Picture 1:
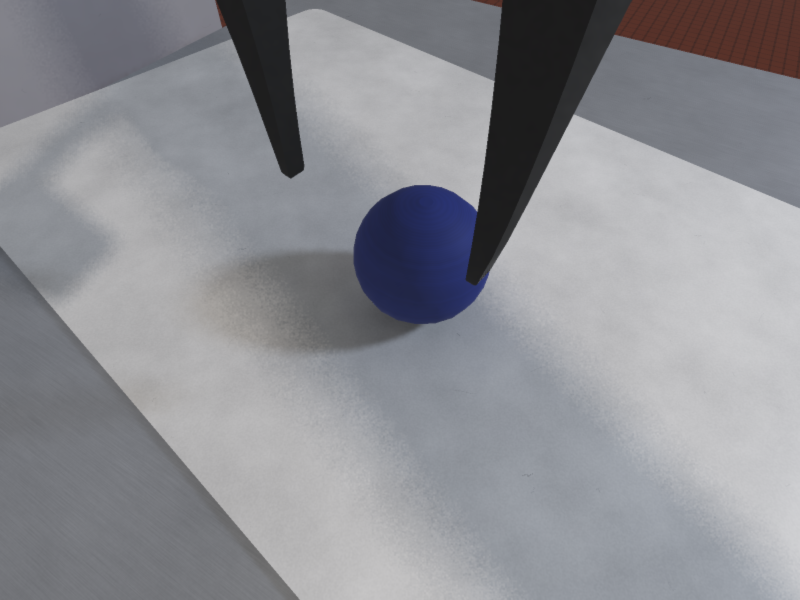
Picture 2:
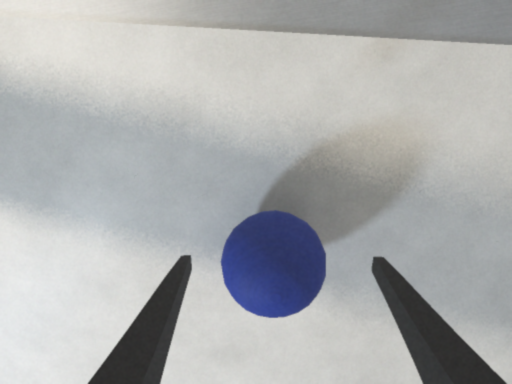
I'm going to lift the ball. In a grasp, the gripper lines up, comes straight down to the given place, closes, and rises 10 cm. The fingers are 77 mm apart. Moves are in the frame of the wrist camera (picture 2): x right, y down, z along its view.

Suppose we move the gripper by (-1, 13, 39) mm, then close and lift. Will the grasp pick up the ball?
Yes.

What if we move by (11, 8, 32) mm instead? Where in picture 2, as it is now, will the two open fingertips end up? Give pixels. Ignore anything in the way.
(224, 265) and (372, 266)

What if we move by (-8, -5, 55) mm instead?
(195, 233) and (326, 234)
